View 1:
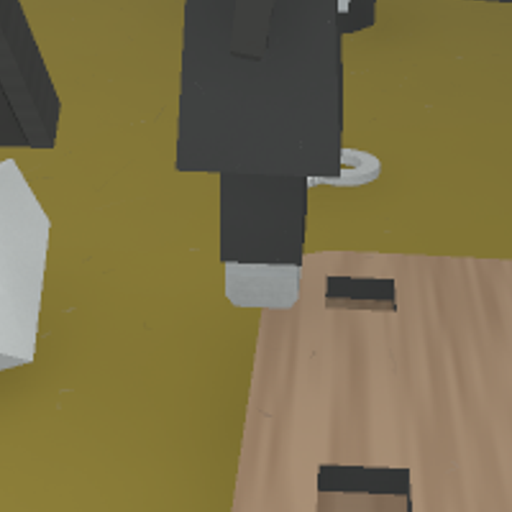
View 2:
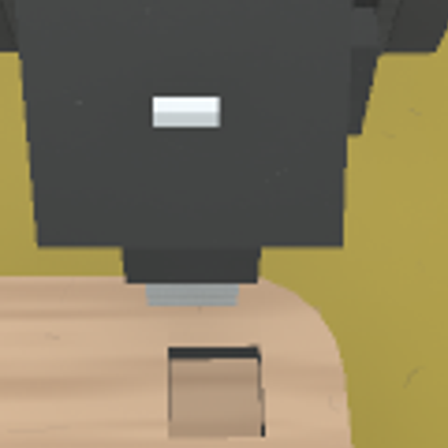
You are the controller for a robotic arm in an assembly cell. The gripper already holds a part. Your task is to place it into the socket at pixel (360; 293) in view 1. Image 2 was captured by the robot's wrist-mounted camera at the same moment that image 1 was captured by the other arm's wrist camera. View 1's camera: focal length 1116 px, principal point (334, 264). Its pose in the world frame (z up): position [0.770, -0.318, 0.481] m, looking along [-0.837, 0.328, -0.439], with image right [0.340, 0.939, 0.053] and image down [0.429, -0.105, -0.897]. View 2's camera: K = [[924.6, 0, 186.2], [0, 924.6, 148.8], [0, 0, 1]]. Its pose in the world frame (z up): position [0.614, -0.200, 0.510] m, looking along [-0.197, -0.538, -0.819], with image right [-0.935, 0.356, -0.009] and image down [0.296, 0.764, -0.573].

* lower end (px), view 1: (264, 294)
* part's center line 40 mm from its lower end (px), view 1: (266, 91)
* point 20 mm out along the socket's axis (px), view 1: (367, 197)
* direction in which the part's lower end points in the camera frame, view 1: [-0.04, 0.89, 0.45]
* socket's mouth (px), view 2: (215, 390)
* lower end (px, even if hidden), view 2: (192, 275)
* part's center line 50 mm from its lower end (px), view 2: (187, 58)
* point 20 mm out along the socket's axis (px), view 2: (217, 333)
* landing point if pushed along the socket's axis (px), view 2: (192, 275)
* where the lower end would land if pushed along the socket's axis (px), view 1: (264, 295)

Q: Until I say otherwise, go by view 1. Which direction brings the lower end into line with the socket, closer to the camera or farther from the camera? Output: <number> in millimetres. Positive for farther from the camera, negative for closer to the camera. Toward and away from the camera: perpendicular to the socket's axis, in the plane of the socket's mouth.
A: 2.9

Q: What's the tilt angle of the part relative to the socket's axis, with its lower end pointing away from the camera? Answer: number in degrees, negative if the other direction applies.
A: 0
